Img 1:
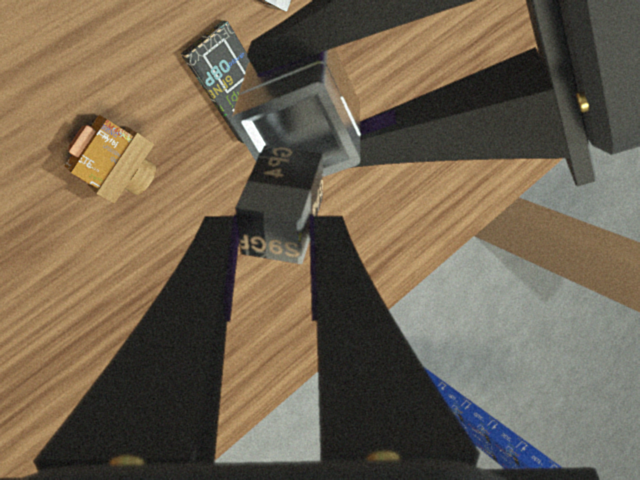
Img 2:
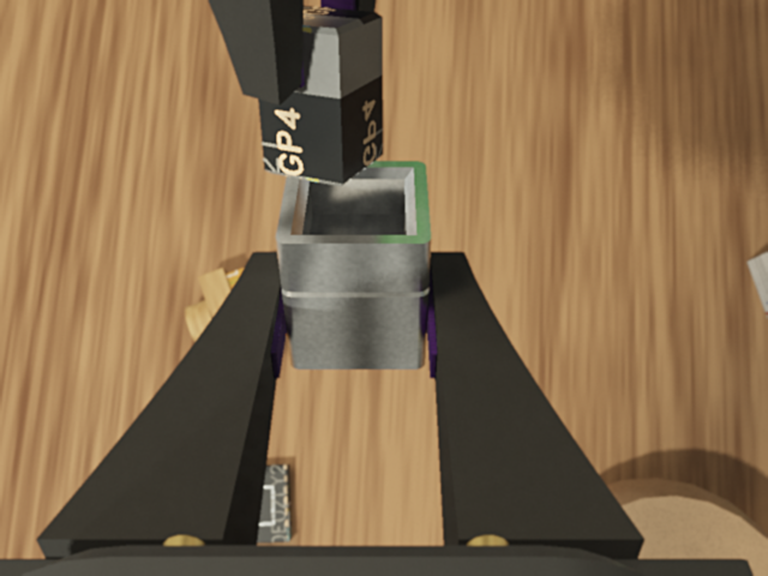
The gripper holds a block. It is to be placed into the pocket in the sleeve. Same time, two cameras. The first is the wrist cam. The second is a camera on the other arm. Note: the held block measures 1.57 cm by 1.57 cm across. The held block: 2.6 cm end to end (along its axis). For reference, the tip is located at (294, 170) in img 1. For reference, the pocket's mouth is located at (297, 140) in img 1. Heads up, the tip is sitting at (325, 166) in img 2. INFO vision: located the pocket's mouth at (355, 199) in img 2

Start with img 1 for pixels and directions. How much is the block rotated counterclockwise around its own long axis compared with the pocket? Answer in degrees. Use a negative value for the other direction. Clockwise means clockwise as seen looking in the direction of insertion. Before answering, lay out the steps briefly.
Across its tip, its midline runs from (268, 167) to (320, 174)
Matched to the pocket, that would run from (271, 176) to (317, 165)
So it's rolled about 25° clockwise
=> -25

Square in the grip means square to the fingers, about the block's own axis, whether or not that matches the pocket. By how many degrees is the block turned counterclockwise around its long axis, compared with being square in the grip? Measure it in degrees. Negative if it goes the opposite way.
1

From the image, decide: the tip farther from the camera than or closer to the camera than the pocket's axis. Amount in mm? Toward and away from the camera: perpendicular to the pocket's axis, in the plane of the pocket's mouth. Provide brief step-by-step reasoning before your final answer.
Img 1: tip at (294, 170), pocket at (297, 140)
Img 2: tip at (325, 166), pocket at (355, 199)
Let g be the gap along the axis, d the offset away from img 1's camera, and s the offset to the right in img 1
s ≈ 0.4 mm
In img 1 it looks 7.9 mm out along the axis: 0.54 g + 0.84 d = 7.9
In img 2 it looks 6.1 mm out along the axis: 0.83 g + 0.32 d - 0.46 s = 6.1
Solving: g = 5.2 mm, d = 6.0 mm
=> Farther, 6.0 mm

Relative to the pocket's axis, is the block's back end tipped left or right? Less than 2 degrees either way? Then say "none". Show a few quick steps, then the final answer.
Tip at (294, 170)
20 mm back along its center line: (275, 222)
If it were straight, that would be at (288, 218)
The difference has a component of 12.4 px left
At about 4.14 px/mm, that's 12.4 / 4.14 = 3.0 mm
Its back end leans asin(3.0 / 20) = 9° that way, so its tip points right
=> Left

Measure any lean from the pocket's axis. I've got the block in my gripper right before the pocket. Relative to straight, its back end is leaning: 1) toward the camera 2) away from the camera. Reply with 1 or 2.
2
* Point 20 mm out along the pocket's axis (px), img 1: (290, 185)
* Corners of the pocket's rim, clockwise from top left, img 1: (250, 124), (313, 100), (342, 156), (281, 177)
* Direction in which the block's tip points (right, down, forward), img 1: [0.20, -0.69, 0.69]
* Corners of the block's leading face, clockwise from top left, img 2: (271, 173), (311, 148), (377, 159), (341, 186)
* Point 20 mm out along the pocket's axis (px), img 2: (352, 98)
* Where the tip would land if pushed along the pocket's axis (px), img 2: (326, 190)
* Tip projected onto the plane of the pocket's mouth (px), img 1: (295, 160)

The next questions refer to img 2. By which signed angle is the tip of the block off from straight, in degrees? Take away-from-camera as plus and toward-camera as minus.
-10°

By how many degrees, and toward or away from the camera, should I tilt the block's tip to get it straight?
10 degrees, away from the camera.
